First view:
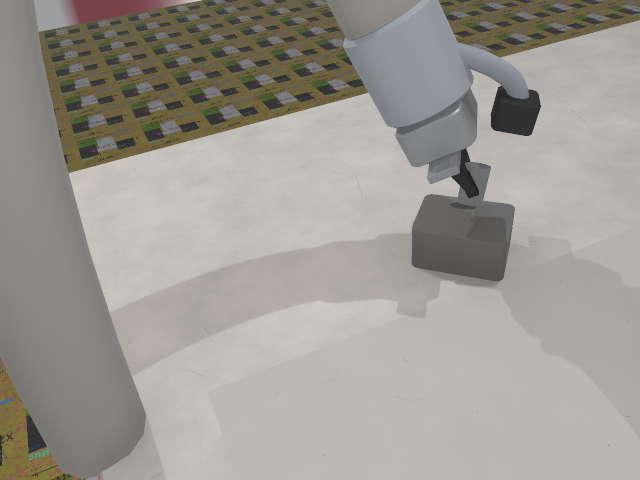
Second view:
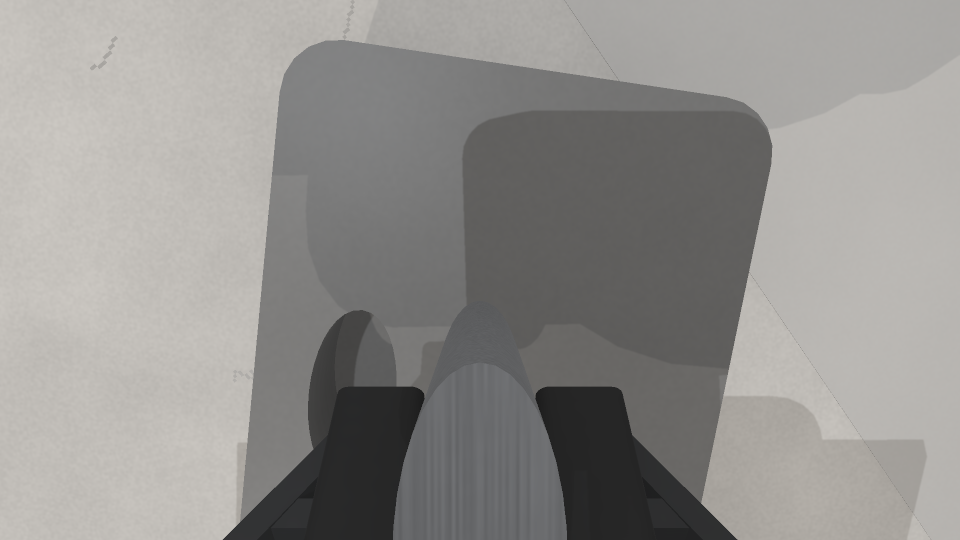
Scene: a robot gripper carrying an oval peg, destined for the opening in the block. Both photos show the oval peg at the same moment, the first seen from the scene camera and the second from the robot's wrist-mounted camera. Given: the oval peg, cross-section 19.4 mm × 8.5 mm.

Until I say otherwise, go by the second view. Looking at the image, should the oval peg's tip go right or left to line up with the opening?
left
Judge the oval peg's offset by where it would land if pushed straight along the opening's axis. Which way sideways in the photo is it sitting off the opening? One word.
right
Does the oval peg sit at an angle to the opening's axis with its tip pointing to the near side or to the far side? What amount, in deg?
far side, 6 deg
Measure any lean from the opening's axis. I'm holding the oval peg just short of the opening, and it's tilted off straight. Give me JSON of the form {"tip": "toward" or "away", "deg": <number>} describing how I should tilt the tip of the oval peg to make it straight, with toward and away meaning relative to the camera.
{"tip": "toward", "deg": 6}
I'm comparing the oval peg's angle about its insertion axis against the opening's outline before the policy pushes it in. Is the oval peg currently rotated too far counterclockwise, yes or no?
Yes.
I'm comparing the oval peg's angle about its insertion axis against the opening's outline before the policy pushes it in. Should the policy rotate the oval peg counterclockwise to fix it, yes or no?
No.
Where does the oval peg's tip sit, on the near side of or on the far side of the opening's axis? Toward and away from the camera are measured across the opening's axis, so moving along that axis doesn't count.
near side
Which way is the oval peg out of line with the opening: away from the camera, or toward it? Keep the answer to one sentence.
It is out of line toward the camera.
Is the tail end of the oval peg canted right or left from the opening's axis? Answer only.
left
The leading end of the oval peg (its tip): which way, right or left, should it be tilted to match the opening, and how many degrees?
Left, 3°
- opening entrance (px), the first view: (463, 205)
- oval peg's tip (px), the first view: (469, 202)
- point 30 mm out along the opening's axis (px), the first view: (465, 173)
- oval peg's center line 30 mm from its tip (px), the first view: (477, 169)
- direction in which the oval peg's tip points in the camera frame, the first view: [-0.04, 0.80, 0.59]
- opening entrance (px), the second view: (352, 397)
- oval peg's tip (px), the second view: (479, 399)
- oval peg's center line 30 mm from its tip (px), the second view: (479, 531)
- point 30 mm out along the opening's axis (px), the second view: (282, 538)
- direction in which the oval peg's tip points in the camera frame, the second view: [0.00, -0.04, 1.00]
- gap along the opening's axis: 13.0 mm
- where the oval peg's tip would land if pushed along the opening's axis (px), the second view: (478, 360)
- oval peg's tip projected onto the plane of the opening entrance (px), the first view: (468, 216)
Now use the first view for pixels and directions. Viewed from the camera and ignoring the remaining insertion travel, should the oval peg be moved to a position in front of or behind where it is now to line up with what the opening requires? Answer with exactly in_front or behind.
behind
